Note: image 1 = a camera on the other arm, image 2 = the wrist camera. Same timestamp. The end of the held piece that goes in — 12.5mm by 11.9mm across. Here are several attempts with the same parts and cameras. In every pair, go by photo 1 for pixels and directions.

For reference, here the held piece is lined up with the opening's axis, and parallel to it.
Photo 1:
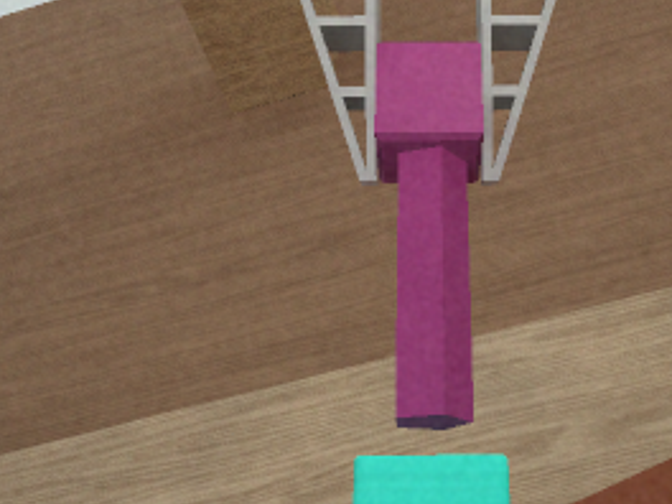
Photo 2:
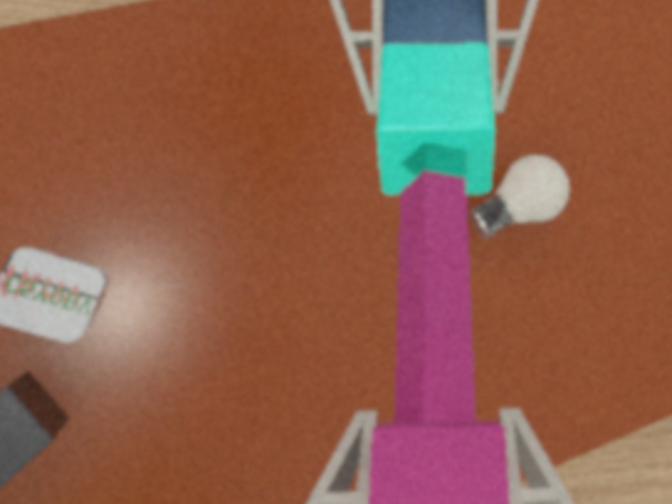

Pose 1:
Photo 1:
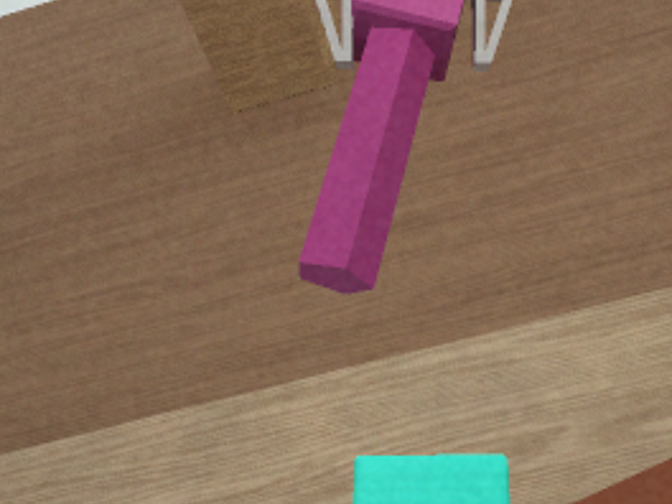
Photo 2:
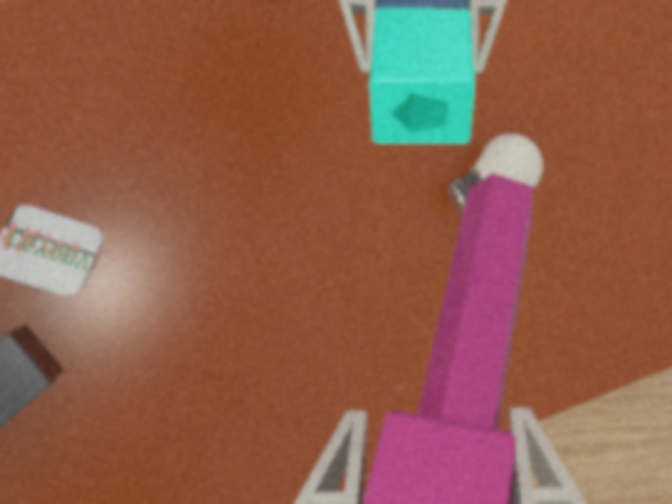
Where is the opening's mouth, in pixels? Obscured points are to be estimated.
[431, 465]
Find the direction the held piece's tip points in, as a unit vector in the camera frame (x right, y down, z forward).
[-0.21, 0.86, -0.46]

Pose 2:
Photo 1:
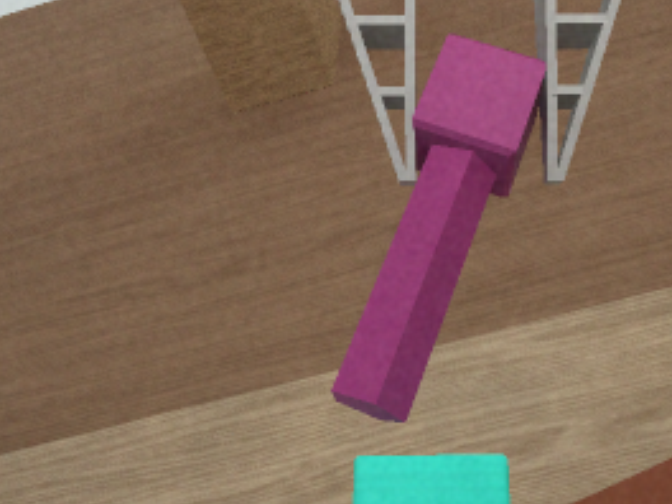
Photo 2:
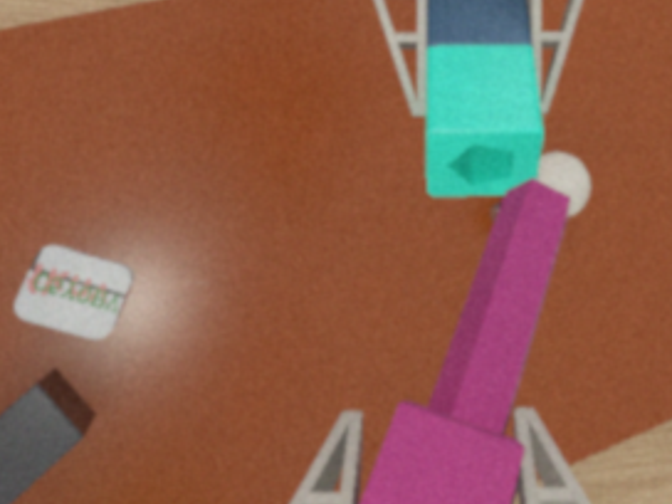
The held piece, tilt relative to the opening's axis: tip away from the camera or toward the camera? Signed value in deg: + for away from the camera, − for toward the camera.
1.3
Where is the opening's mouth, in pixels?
[431, 465]
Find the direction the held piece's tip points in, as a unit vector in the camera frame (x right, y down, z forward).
[-0.34, 0.84, -0.43]
